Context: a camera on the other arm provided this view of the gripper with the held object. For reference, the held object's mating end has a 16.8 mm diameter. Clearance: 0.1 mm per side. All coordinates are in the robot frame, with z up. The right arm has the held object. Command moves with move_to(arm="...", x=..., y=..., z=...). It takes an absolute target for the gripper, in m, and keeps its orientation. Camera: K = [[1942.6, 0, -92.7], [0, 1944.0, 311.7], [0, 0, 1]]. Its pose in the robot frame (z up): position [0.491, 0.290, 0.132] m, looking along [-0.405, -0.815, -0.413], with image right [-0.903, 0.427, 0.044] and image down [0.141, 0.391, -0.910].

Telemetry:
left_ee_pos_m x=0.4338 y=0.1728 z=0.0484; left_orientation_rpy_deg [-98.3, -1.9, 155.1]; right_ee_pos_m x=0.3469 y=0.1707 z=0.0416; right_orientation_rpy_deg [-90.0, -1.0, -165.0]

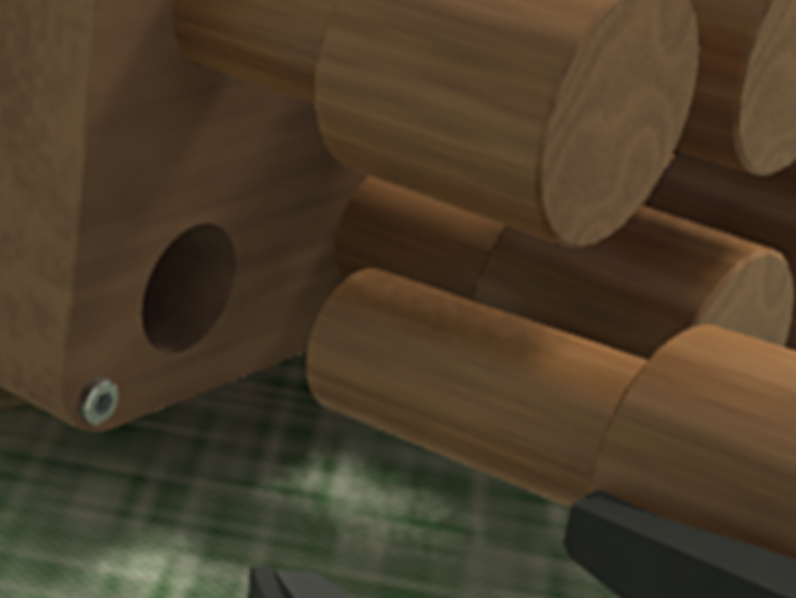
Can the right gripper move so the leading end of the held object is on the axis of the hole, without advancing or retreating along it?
move_to(arm="right", x=0.3477, y=0.1709, z=0.0393)

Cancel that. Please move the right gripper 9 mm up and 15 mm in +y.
move_to(arm="right", x=0.3469, y=0.1857, z=0.0506)
